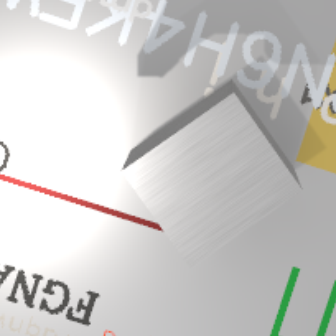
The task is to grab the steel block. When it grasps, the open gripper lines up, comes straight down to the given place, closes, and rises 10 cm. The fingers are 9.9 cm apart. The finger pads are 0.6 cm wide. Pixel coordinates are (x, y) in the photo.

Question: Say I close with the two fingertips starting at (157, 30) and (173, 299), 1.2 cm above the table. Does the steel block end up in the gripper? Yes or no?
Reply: No
